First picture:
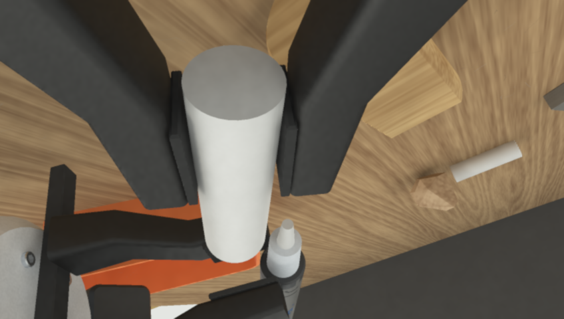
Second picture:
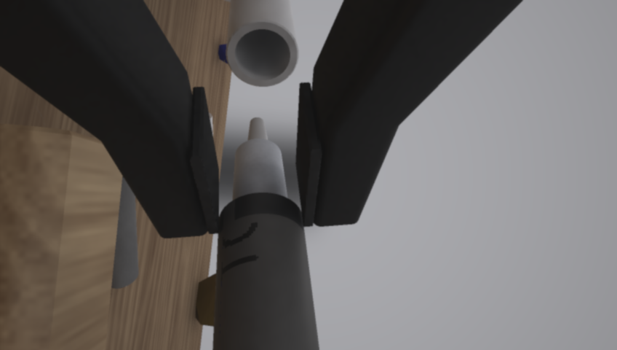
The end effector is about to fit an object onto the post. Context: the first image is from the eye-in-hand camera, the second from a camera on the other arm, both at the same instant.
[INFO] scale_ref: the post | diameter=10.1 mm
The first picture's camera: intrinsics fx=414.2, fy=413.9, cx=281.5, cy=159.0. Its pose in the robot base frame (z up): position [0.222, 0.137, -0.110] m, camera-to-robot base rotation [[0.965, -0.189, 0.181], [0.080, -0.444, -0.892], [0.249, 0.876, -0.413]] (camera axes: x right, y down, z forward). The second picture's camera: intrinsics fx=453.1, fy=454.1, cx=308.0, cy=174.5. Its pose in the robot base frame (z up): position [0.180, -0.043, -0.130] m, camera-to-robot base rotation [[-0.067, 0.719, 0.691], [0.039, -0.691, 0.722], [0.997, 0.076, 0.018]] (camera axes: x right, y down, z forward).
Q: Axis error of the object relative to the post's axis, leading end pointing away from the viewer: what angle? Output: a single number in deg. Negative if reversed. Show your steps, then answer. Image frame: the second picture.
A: Leading end at [262, 55]
20 mm back along its center line: [261, 15]
If it were straight, that would be at [259, 11]
The difference has a component of 3.8 px away from the viewer
At about 4.18 px/mm, that's 3.8 / 4.18 = 0.9 mm
Its tail end leans asin(0.9 / 20) = 3° that way, so its leading end points toward the viewer
Final answer: -3
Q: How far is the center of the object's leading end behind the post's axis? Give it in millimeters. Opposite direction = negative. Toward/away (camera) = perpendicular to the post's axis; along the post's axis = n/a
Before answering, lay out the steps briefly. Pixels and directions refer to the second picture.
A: The second picture: leading end at [262, 55], post at [257, 123]
The first picture: leading end at [235, 234], post at [287, 224]
Let g be the gap along the axis, d the offset away from the second picture's camera, and s the offset to the right in the second picture
s ≈ 1.9 mm
In the second picture it looks 13.3 mm out along the axis: 0.61 g - 0.79 d + 0.01 s = 13.3
In the first picture it looks -12.3 mm across the axis (right is positive): 0.94 d + 0.34 s = -12.3
Solving: g = 3.9 mm, d = -13.8 mm
Final answer: -13.8
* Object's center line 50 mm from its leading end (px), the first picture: [234, 91]
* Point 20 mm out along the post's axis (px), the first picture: [292, 184]
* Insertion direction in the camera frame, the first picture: [-0.04, 0.57, 0.82]
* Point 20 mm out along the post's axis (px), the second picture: [255, 72]
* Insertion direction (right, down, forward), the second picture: [0.11, 0.69, -0.71]
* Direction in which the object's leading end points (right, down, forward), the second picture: [0.09, 0.66, -0.74]
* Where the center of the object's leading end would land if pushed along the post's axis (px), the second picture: [263, 65]
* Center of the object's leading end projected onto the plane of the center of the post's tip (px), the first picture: [236, 240]
